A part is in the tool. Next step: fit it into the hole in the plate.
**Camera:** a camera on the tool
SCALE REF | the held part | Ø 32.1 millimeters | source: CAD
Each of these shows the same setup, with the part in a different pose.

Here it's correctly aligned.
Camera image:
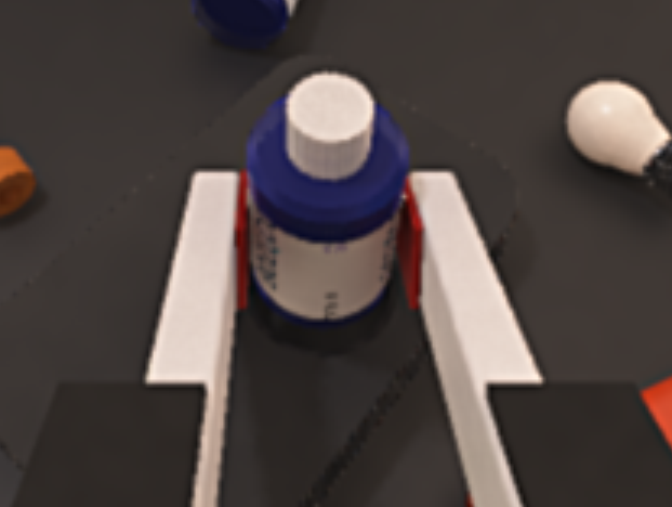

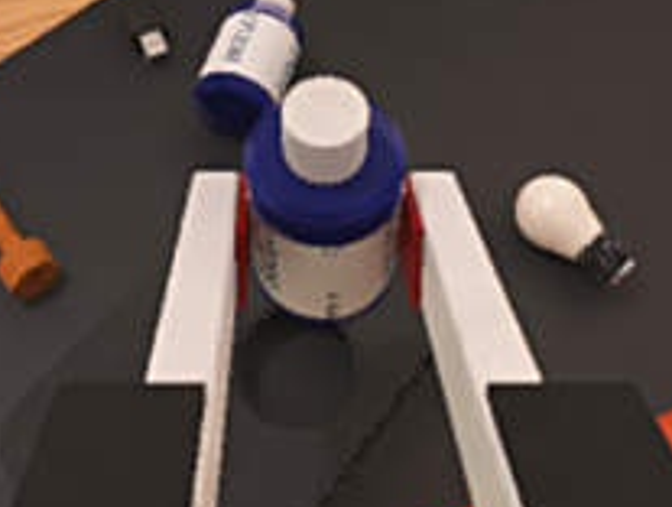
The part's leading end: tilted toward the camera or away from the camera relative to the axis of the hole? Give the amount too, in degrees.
Away, 1 deg

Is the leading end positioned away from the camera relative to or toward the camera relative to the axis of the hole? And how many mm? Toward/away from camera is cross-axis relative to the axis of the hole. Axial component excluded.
Toward, 1 mm

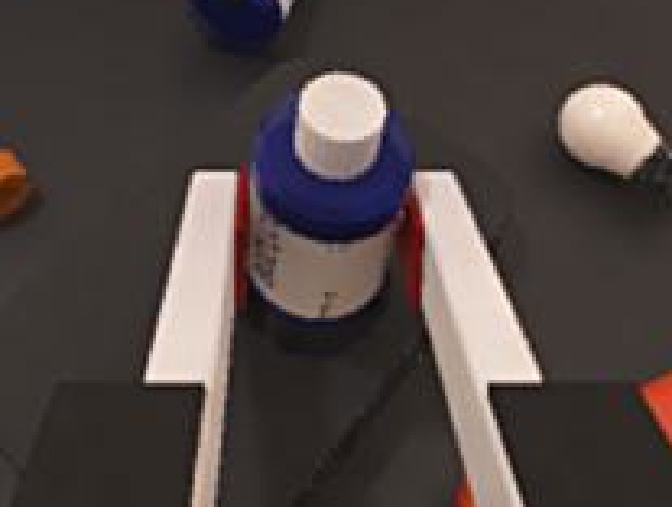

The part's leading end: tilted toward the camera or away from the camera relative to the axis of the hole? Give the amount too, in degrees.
0 deg

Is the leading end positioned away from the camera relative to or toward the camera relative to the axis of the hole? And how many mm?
Toward, 1 mm

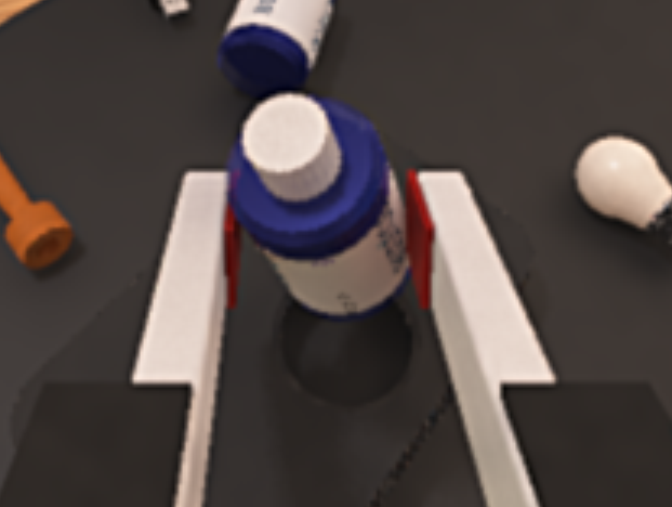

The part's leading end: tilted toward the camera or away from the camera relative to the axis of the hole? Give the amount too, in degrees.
Away, 9 deg

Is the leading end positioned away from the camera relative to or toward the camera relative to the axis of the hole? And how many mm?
Away, 6 mm

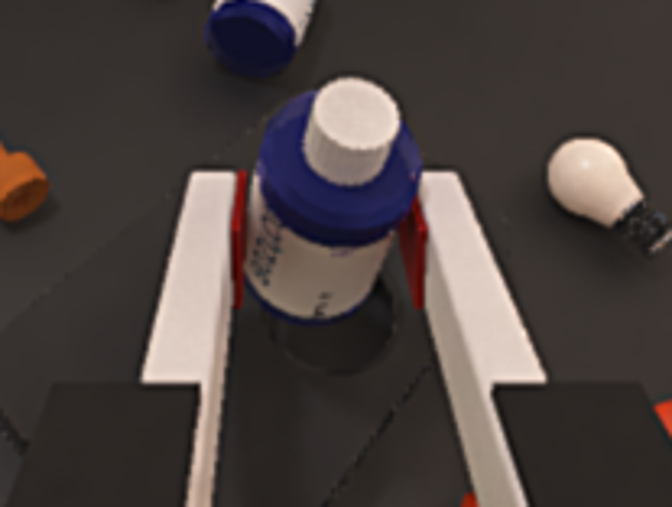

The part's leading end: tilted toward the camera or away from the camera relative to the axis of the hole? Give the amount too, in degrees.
Away, 3 deg

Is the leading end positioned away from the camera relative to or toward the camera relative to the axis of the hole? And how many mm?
Toward, 5 mm

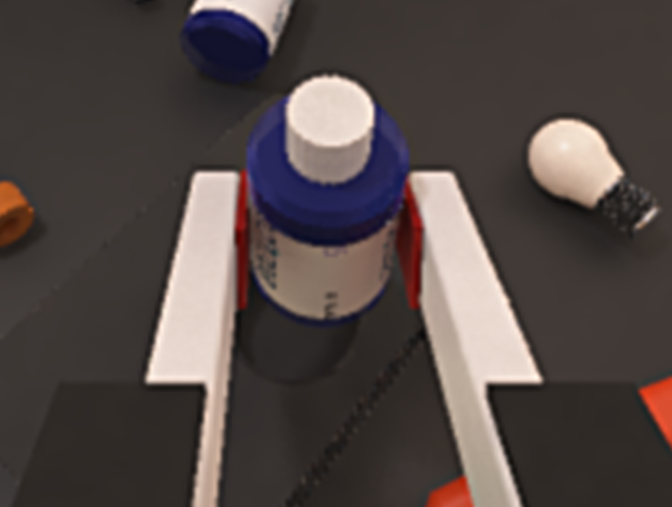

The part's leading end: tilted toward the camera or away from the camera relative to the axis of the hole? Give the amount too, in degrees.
0 deg

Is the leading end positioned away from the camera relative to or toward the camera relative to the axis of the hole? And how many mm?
Toward, 1 mm

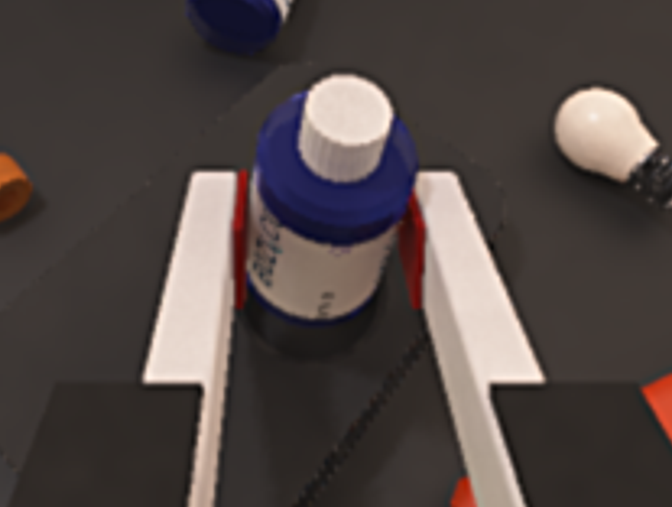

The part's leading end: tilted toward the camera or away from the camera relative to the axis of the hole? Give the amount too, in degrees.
Toward, 1 deg

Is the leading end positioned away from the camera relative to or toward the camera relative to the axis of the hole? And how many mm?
0 mm
